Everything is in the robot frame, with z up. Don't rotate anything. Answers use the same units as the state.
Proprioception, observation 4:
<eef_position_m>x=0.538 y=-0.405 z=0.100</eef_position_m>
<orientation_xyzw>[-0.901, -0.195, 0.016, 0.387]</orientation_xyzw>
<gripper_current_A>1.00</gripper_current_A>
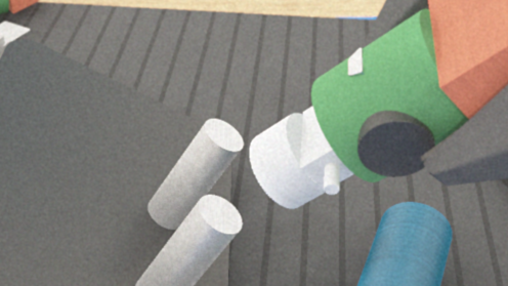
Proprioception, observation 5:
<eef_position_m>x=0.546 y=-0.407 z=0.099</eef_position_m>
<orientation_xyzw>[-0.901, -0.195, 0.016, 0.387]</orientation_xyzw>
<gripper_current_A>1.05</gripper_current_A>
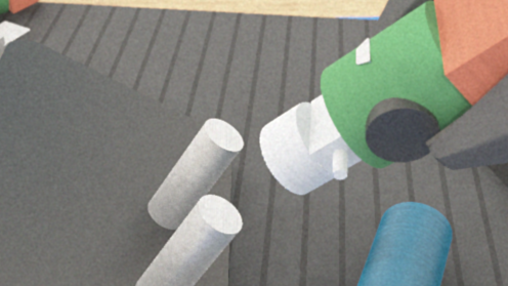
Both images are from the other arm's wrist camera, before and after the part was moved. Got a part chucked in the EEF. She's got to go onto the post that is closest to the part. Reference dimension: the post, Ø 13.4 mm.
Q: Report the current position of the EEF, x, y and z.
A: x=0.546 y=-0.407 z=0.099
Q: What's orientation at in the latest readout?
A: [-0.901, -0.195, 0.016, 0.387]
